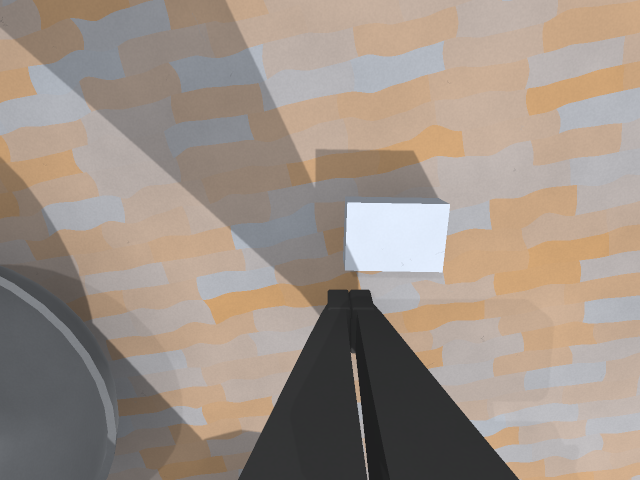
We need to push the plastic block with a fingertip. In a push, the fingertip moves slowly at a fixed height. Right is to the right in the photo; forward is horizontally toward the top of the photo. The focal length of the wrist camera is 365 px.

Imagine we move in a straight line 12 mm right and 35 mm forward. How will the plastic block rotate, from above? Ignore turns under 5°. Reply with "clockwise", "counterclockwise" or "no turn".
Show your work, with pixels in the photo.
The push goes from [348, 311] to [381, 228].
In the photo, it goes mostly up.
The center of mass is at [392, 233].
The push's line passes left of the center of mass.
Pushing up, left of the center of mass, turns it clockwise.
Answer: clockwise

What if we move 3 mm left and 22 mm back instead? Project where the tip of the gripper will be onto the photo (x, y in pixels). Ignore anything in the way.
[340, 358]

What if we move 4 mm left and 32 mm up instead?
[341, 356]
